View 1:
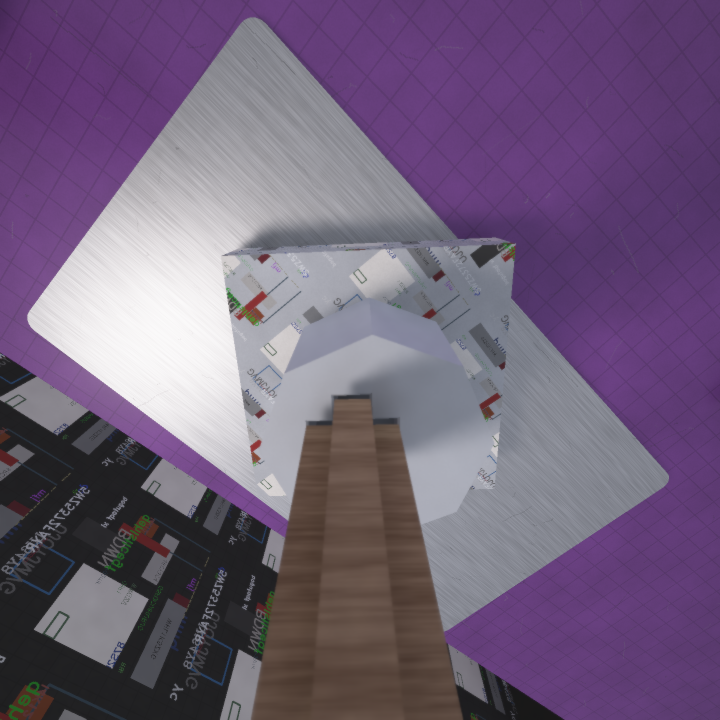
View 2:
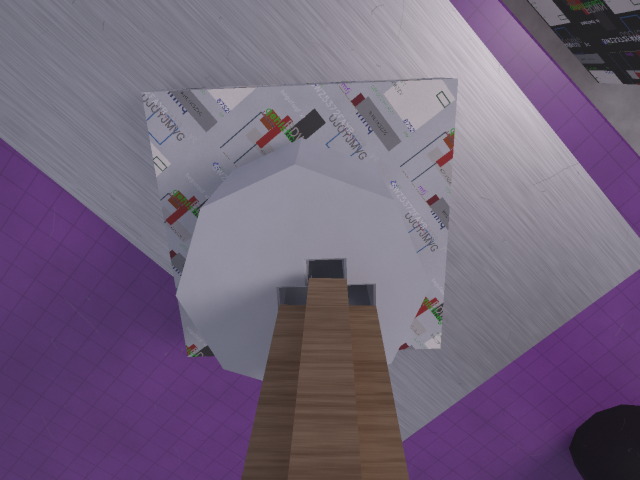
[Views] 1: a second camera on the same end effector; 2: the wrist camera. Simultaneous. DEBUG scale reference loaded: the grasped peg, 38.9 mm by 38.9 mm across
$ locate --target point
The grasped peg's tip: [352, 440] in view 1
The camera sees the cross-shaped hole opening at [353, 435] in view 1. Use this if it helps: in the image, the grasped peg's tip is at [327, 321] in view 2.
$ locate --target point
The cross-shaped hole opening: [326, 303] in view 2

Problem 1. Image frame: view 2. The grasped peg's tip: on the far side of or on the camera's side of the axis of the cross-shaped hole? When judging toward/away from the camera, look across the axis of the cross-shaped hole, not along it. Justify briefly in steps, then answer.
View 2: tip at [327, 321], cross-shaped hole at [326, 303]
View 1: tip at [352, 440], cross-shaped hole at [353, 435]
Let g be the gap along the axis, d the offset away from view 2's camera, and s the offset to the right in view 2
s ≈ 0.1 mm
In view 2 it looks 7.1 mm out along the axis: 0.49 g + 0.87 d = 7.1
In view 1 it looks 1.8 mm out along the axis: 0.52 g - 0.86 d + 0.05 s = 1.8
Solving: g = 8.8 mm, d = 3.2 mm
Final answer: far side
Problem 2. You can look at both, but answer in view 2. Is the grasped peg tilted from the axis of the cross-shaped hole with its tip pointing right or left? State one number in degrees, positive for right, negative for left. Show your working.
Tip at [327, 321]
50 mm back along its center line: [326, 408]
If it were straight, that would be at [330, 408]
The difference has a component of 3.8 px left
At about 3.3 px/mm, that's 3.8 / 3.3 = 1.2 mm
Its rear end leans asin(1.2 / 50) = 1° that way, so its tip points right
Final answer: 1
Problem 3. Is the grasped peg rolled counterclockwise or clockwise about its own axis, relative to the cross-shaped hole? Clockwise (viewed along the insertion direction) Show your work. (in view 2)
Across its tip, its midline runs from [280, 320] to [375, 321]
Matched to the cross-shaped hole, that would run from [280, 322] to [375, 320]
So it's rolled about 2° clockwise
Final answer: clockwise
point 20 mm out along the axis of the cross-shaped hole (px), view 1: [352, 461]
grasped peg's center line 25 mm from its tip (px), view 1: [353, 476]
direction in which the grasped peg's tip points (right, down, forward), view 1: [-0.02, -0.36, 0.93]
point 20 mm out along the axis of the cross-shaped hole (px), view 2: [327, 329]
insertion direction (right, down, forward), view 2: [0.00, -0.36, 0.93]
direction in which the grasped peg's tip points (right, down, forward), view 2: [0.02, -0.36, 0.93]
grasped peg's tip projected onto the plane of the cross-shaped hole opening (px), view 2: [327, 310]
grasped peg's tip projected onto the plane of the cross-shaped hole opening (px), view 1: [353, 429]
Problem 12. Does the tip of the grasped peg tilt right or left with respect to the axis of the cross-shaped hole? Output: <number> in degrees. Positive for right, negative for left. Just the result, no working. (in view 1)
-1
